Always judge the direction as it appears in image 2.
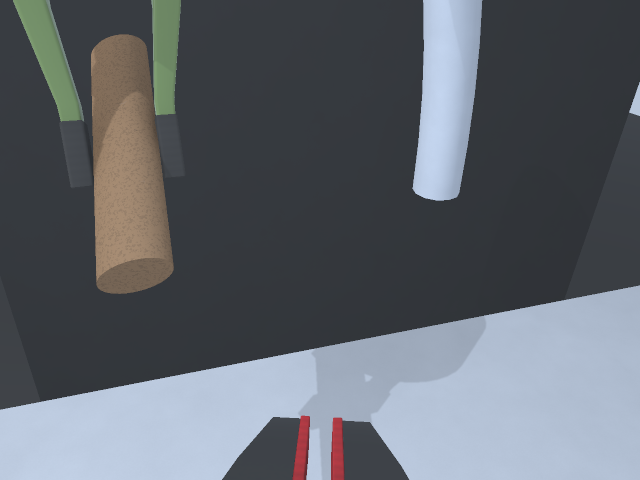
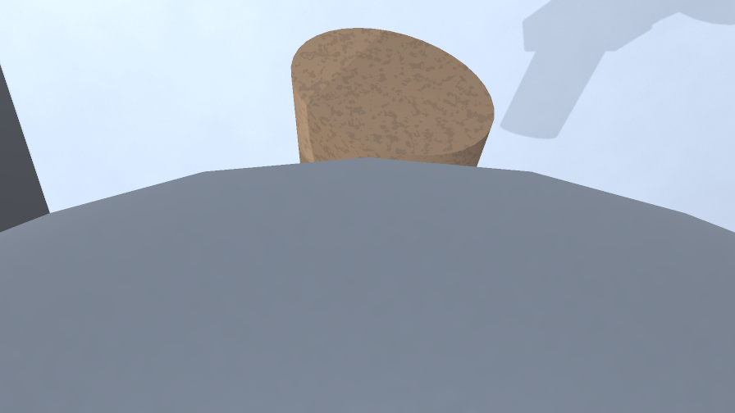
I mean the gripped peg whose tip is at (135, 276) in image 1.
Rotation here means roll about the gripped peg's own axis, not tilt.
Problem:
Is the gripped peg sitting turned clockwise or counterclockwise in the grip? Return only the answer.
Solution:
clockwise
